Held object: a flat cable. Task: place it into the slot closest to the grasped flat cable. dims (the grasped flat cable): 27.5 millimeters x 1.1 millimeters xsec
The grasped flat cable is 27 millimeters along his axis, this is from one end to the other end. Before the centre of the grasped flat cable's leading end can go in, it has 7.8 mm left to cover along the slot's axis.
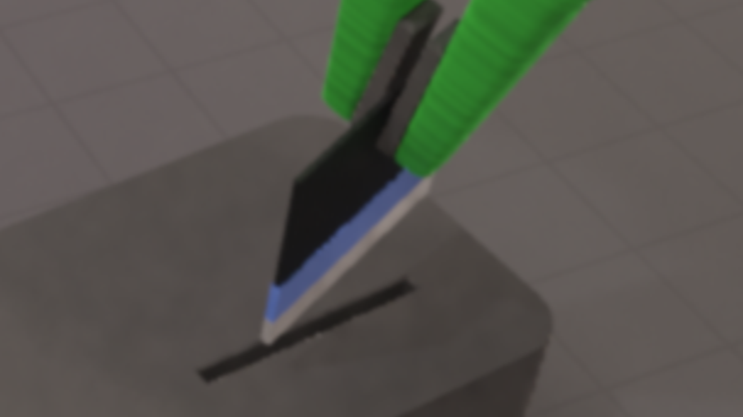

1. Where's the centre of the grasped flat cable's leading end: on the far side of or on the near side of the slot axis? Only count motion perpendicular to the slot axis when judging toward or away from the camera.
far side

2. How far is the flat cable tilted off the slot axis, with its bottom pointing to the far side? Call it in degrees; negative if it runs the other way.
10.9

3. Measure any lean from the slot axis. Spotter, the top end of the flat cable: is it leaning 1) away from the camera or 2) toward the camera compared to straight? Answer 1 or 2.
2

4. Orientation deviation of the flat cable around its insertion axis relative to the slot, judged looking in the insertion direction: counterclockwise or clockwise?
counterclockwise

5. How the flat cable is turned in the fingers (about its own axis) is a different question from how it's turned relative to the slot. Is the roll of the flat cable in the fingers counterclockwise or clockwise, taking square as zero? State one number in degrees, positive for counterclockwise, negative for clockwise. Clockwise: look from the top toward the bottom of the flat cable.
1.1
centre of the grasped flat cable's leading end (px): [346, 263]
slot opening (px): [310, 328]
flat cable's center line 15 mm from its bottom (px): [368, 175]
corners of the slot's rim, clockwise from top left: [196, 370], [406, 276], [418, 287], [207, 382]
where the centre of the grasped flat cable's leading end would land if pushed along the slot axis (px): [336, 315]
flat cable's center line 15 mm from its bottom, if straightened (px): [368, 155]
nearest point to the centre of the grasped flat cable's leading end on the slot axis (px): [319, 275]
